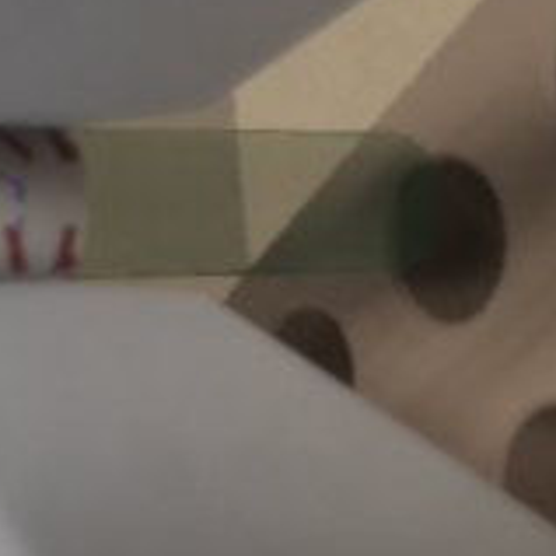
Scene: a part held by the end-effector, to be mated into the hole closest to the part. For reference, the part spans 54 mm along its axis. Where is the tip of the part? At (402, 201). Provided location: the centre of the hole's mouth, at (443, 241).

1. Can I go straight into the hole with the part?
Not yet. Swing the part's back end 3 degrees nearer to the camera, pivoting on its tip. Move the part 3 mm toward the bottom of the picture and 2 mm nearer to the camera. Then push it straight in.
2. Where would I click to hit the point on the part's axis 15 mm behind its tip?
(212, 202)
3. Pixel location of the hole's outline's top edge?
(443, 159)
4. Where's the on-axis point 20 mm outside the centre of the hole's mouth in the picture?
(195, 240)
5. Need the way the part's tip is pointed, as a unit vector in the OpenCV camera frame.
[0.91, 0.01, 0.42]
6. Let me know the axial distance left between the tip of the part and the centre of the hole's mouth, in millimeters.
2
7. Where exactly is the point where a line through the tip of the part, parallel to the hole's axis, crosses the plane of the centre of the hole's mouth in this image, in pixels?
(428, 201)
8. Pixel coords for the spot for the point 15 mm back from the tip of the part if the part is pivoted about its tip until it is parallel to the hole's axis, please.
(218, 198)
